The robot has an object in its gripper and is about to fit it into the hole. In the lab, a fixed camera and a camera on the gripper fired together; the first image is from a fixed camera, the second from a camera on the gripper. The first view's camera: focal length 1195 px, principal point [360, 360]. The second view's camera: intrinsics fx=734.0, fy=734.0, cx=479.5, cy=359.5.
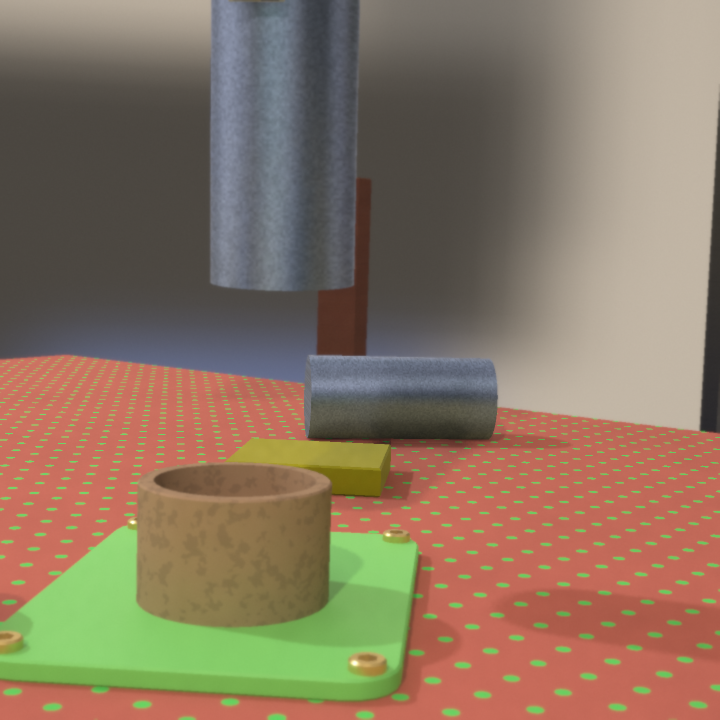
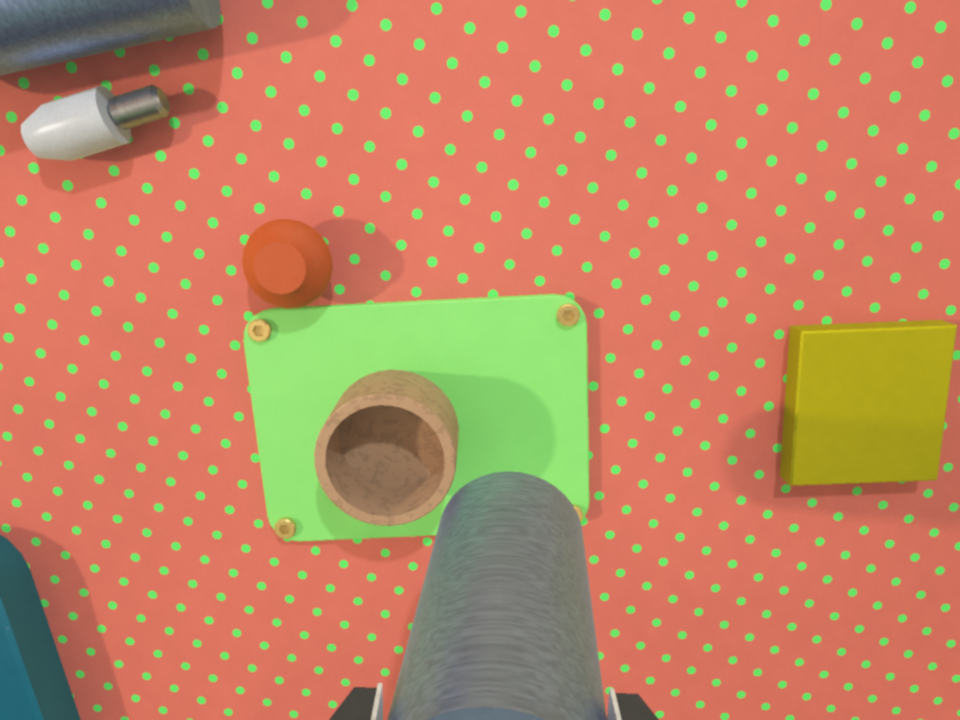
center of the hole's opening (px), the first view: [235, 479]
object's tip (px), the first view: [282, 282]
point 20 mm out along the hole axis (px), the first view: [237, 378]
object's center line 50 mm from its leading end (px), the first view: [285, 48]
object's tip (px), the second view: [510, 538]
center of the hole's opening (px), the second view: [385, 461]
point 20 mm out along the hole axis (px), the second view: [374, 494]
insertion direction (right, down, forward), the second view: [0.00, -0.26, 0.97]
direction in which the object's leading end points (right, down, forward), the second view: [0.07, -0.26, 0.96]
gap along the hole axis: 38 mm
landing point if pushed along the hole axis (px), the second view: [504, 468]
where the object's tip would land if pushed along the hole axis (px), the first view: [278, 452]
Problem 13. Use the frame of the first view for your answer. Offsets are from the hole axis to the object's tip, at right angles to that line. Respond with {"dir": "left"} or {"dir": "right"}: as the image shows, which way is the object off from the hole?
{"dir": "right"}
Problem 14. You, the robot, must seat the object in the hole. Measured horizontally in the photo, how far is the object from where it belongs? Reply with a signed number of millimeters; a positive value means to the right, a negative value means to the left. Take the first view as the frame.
+9 mm
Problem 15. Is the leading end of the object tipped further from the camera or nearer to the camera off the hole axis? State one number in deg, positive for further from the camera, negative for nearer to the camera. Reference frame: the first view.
4
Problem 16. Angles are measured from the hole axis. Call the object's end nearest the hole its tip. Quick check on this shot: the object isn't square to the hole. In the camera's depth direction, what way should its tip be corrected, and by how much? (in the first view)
Toward the camera, 4°
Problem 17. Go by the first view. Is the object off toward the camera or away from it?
away
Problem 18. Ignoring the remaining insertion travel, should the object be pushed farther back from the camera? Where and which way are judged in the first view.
No.
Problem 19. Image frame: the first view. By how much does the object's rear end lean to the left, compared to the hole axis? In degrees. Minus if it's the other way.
1
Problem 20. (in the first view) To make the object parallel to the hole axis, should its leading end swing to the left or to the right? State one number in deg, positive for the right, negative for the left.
-1
